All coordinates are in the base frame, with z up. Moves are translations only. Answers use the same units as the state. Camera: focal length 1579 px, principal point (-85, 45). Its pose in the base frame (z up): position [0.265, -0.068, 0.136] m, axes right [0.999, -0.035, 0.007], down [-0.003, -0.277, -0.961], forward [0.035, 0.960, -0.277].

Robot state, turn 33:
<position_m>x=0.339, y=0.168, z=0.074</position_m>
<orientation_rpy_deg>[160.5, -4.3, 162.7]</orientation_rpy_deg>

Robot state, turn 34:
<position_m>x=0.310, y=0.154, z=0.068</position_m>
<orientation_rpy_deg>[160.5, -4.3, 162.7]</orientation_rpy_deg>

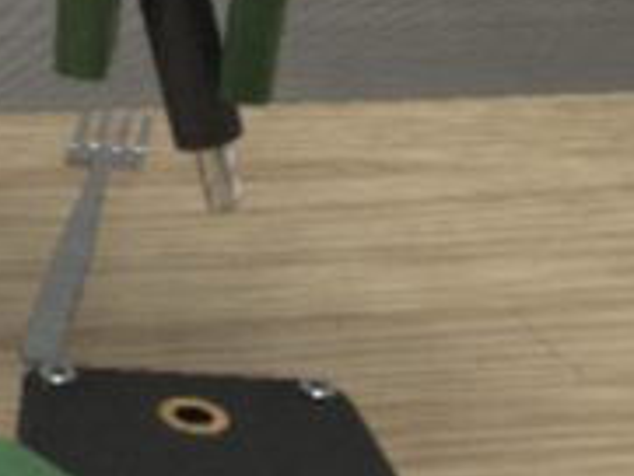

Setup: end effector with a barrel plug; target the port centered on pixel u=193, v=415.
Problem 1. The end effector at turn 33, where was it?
x=0.339, y=0.168, z=0.074
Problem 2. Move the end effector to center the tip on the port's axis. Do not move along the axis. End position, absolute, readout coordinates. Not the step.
x=0.306, y=0.143, z=0.068
